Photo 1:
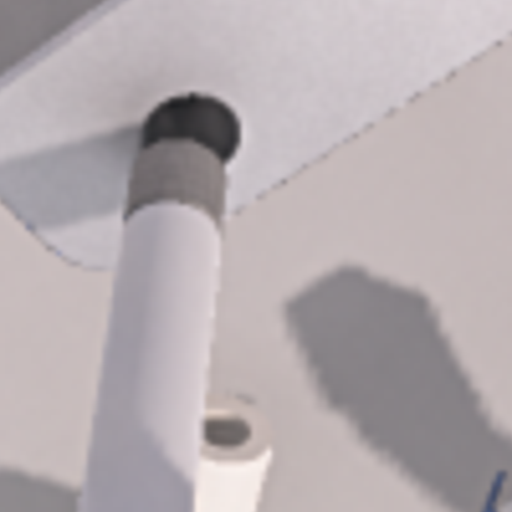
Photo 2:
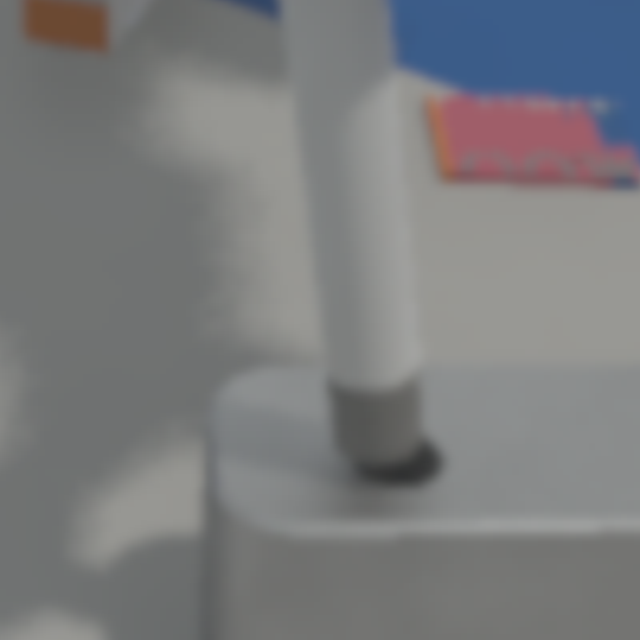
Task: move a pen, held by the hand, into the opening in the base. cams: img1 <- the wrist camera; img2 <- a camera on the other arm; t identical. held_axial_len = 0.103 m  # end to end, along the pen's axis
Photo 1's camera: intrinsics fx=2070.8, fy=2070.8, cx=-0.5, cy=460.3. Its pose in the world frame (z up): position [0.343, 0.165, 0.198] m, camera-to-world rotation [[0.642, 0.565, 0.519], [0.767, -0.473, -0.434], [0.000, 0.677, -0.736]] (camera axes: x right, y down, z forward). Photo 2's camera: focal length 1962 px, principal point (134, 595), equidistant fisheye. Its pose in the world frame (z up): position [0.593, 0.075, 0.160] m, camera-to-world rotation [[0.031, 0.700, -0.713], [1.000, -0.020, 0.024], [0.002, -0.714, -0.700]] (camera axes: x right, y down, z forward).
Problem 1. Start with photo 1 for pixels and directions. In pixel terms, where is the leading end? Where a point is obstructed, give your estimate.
(179, 172)

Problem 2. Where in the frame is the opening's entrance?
(190, 136)

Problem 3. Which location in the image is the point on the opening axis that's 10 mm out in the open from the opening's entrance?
(197, 197)

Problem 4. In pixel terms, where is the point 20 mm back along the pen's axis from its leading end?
(161, 311)

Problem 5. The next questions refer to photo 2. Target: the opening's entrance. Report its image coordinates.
(397, 458)

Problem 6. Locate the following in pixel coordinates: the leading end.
(379, 442)

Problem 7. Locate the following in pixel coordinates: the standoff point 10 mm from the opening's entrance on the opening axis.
(406, 382)

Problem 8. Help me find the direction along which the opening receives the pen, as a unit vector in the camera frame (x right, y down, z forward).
[0.00, 0.71, 0.70]

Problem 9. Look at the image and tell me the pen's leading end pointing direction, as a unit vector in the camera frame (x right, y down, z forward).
[0.15, 0.73, 0.67]

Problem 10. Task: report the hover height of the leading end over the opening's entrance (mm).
2.9

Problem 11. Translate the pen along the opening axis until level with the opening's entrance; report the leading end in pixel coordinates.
(376, 464)

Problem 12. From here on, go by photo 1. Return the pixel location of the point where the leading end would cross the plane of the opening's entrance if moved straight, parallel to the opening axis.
(177, 155)

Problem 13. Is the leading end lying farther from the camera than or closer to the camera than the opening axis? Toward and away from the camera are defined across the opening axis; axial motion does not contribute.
Farther

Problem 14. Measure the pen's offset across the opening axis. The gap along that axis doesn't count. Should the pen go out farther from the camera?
No

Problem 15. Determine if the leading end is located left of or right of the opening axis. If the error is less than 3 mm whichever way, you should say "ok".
ok

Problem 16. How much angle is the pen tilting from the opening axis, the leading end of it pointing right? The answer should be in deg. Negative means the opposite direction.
8

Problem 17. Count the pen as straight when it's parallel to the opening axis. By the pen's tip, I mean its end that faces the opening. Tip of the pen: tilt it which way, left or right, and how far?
8° to the left

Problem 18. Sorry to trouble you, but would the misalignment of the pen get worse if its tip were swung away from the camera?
No

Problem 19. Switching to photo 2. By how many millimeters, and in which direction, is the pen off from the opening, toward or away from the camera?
1.3 mm toward the camera

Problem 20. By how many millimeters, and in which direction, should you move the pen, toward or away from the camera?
1.3 mm away from the camera
